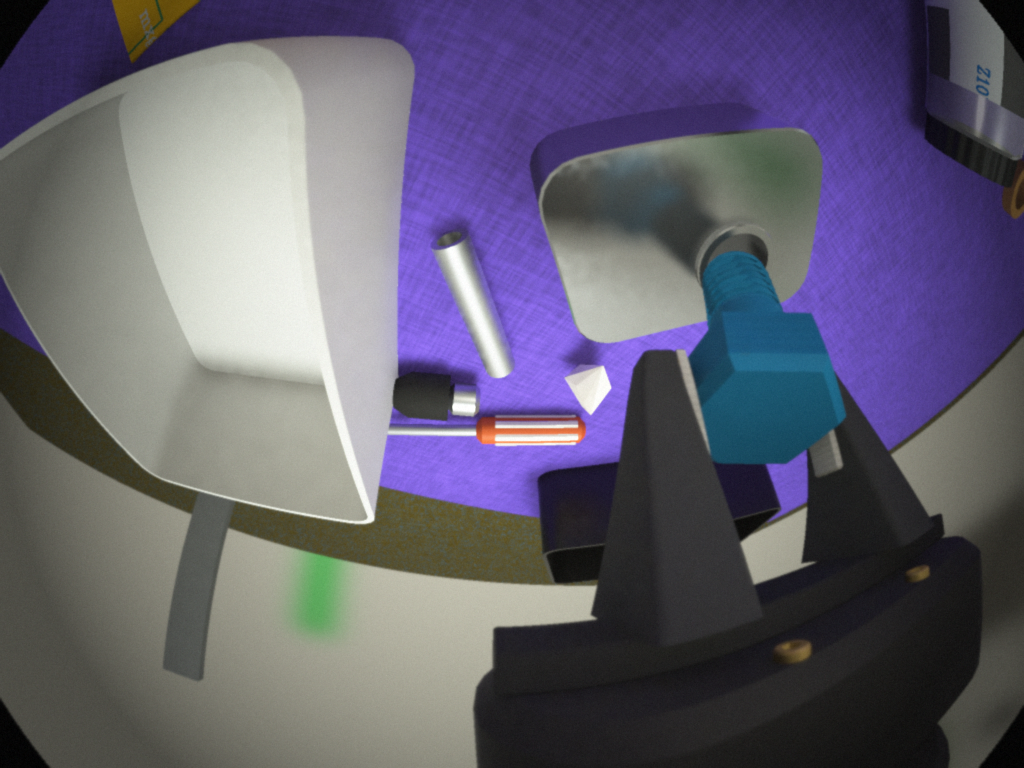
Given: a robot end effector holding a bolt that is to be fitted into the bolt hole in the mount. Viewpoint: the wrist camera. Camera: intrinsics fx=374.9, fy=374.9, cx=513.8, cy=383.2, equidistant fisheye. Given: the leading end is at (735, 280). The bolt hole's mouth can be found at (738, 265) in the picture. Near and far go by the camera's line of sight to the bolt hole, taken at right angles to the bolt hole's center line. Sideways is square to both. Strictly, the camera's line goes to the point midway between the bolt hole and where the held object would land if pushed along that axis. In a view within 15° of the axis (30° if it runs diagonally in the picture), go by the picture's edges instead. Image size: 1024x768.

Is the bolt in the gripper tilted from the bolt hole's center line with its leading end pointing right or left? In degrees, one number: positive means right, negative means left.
+11

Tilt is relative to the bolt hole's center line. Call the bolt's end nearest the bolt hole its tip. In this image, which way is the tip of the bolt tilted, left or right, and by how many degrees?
Right, 11 degrees

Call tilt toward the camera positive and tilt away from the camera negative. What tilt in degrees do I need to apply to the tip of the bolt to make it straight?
+16°

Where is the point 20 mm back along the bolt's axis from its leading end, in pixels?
(746, 324)

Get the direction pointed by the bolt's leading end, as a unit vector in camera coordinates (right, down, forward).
[0.30, -0.72, 0.62]

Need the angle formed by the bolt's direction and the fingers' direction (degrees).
24

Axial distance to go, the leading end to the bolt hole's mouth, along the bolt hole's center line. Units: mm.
4.5 mm

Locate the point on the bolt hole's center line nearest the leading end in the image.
(745, 274)

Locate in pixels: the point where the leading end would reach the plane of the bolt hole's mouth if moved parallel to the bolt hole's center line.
(728, 271)
